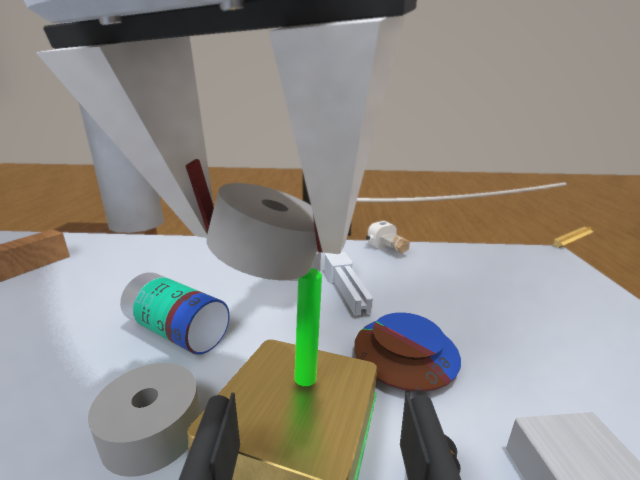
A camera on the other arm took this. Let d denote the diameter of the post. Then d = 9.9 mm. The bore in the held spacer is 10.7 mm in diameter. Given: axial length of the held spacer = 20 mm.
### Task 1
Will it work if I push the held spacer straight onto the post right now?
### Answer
No. Swing the held spacer's tail end 16° left and 7° farther from the camera, pivoting on its leading end. Shift the held spacer 20.3 mm right. Then guide it straight on.
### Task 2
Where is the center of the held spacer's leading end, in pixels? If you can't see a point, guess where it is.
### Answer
[260, 250]
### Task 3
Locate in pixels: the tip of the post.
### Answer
[310, 270]
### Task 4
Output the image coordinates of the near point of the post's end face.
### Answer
[310, 273]
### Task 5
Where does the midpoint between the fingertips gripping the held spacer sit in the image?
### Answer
[266, 241]
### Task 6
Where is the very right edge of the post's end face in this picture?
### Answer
[317, 270]
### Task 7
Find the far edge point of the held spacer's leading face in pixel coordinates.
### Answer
[265, 231]
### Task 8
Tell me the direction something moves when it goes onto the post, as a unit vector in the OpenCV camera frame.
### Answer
[-0.05, 0.96, 0.27]
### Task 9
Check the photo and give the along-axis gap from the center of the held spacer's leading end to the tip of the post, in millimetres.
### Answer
8.0 mm
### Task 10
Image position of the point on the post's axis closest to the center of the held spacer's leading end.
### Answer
[311, 251]
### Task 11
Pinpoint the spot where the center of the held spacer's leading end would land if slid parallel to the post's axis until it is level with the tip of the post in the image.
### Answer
[260, 269]
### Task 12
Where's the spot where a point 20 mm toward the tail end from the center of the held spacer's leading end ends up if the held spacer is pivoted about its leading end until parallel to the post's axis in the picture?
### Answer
[260, 201]
